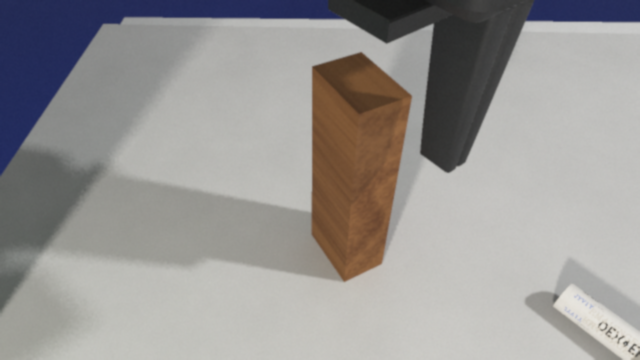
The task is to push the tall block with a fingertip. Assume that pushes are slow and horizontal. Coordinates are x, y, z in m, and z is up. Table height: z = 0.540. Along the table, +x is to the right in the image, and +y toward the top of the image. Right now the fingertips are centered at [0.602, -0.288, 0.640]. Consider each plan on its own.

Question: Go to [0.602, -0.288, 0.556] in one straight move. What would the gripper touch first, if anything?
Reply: The tall block

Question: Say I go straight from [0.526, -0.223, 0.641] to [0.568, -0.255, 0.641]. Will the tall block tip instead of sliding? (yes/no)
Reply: yes
